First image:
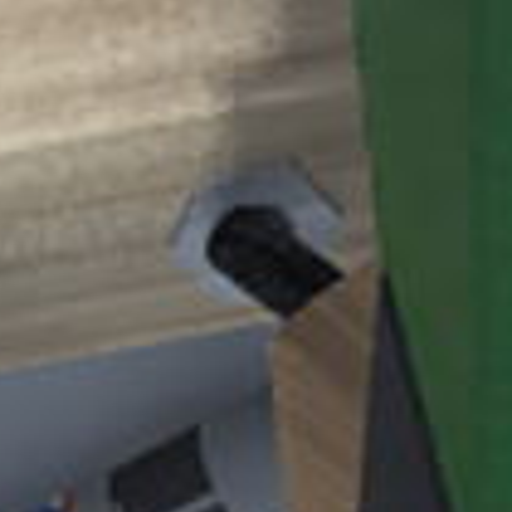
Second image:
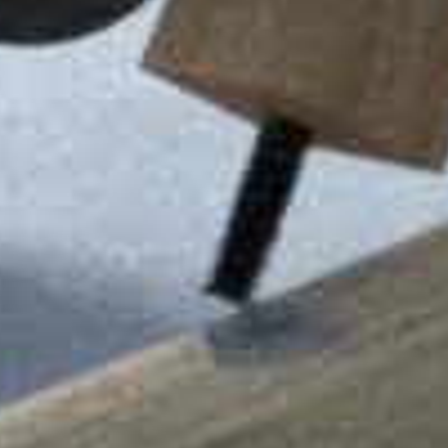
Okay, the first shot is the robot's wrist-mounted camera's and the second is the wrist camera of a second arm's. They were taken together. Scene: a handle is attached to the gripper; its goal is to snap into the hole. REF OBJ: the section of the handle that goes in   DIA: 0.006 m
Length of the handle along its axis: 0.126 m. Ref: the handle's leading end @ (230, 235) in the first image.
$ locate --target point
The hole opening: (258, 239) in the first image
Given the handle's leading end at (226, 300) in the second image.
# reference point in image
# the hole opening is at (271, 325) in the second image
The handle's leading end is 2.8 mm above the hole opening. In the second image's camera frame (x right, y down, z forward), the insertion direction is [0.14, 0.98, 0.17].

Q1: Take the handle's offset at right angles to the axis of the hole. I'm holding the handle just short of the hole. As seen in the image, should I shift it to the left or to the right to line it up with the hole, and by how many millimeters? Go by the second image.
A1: To the right, 4 mm
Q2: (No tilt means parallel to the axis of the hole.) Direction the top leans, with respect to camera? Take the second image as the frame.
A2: Away from the camera.
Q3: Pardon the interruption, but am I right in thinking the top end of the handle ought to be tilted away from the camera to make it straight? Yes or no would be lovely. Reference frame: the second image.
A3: No
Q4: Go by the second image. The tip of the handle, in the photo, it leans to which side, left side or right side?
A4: left
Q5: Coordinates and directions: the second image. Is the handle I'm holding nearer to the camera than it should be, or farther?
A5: It's farther than it should be.
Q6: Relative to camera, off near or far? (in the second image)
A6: Far
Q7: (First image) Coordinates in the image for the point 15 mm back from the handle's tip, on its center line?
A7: (358, 330)
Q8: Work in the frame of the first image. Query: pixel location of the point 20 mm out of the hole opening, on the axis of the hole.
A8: (293, 409)
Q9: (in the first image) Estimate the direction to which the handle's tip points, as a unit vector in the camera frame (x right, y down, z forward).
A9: [-0.66, -0.60, 0.46]
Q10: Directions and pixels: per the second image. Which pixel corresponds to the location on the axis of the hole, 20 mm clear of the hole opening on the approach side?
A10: (239, 126)
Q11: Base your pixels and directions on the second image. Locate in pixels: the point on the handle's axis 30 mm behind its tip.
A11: (328, 15)
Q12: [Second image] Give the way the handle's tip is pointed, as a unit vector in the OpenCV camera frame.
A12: [-0.33, 0.93, -0.19]
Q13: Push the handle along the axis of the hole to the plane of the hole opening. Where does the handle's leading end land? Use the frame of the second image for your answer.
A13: (231, 327)
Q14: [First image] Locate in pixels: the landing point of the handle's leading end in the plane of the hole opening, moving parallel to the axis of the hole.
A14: (225, 213)
